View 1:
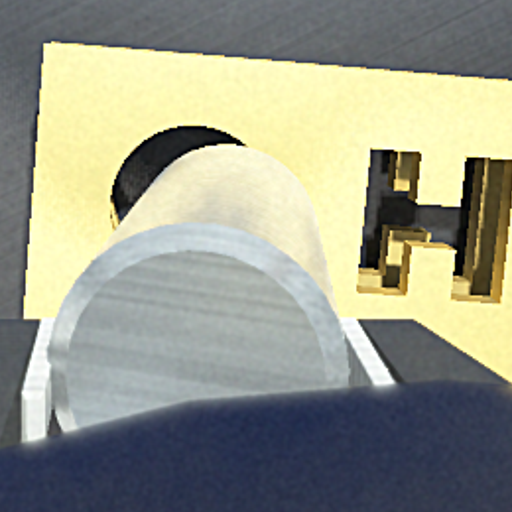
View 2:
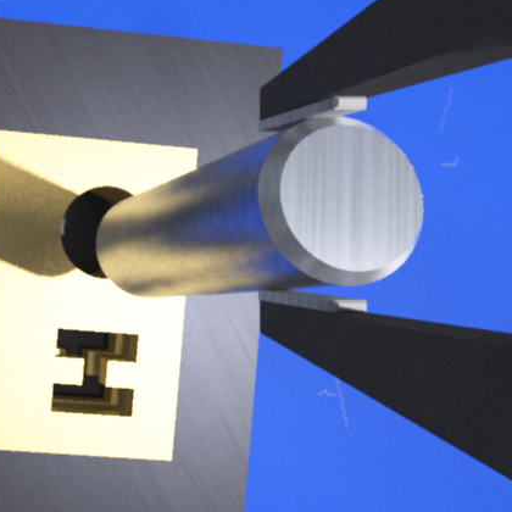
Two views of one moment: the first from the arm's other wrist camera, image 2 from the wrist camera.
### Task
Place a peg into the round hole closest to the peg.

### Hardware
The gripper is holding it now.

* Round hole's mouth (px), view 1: [191, 206]
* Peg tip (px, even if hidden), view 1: [227, 231]
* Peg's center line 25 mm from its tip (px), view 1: [218, 269]
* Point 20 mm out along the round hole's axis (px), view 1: [199, 228]
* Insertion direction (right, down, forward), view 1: [0.00, -0.08, 1.00]
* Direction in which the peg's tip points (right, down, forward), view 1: [0.12, -0.08, 0.99]
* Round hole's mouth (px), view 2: [106, 232]
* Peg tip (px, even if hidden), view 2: [142, 247]
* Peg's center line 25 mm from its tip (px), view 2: [196, 234]
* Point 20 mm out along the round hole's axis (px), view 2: [137, 232]
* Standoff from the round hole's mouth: 22.7 mm
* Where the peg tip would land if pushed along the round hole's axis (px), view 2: [106, 246]
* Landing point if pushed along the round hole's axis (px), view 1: [215, 206]
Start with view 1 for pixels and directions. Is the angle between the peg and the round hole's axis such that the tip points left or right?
Right
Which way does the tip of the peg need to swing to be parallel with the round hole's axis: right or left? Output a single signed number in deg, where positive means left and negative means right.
7
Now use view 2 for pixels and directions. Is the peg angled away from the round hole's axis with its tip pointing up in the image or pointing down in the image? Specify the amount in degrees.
Down, 7 degrees
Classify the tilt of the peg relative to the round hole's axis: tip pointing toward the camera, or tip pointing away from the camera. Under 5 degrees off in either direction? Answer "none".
none
